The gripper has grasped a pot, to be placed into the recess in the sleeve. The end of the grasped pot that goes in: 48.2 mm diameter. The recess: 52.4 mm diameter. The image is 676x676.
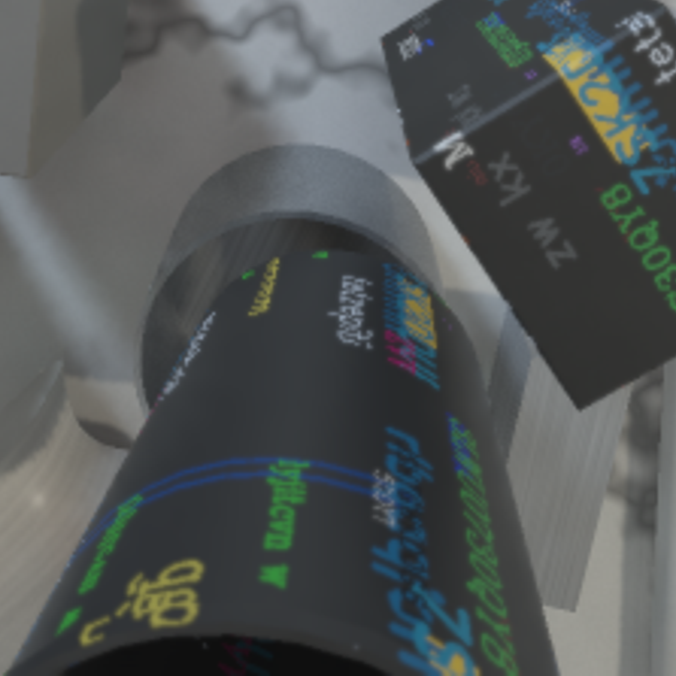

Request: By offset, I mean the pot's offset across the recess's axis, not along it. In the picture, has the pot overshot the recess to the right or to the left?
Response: It has overshot to the right.
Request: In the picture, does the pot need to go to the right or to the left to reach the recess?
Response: It needs to go to the left.
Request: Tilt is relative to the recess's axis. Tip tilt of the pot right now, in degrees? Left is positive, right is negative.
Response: -4.0°
